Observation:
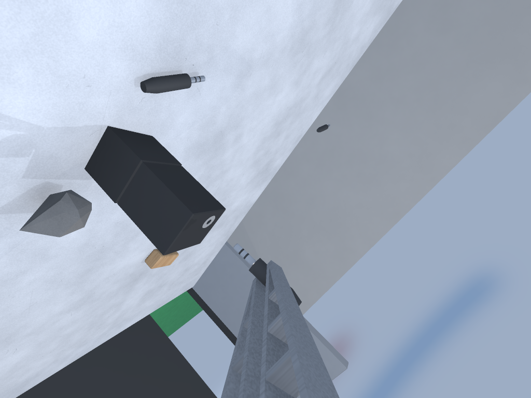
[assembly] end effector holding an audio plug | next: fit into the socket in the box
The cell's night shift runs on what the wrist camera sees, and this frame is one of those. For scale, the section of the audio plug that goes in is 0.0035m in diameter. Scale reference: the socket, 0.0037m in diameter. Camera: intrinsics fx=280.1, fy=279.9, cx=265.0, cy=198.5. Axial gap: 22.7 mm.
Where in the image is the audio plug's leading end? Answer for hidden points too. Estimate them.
(235, 245)

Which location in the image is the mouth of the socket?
(208, 221)

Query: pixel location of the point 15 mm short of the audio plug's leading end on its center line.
(255, 265)

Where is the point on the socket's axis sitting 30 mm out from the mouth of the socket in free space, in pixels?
(245, 258)

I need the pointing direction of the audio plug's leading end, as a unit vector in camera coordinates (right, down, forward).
[-0.73, -0.65, 0.21]

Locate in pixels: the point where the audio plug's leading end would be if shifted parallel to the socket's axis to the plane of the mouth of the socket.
(206, 216)

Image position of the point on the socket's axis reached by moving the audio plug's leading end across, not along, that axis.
(236, 249)

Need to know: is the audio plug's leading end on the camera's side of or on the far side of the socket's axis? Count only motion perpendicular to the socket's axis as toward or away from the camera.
camera's side

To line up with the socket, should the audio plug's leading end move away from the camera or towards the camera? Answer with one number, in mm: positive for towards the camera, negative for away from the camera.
-10

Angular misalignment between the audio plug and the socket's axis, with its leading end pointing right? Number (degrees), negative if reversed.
-1

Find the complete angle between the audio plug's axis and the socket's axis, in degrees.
2
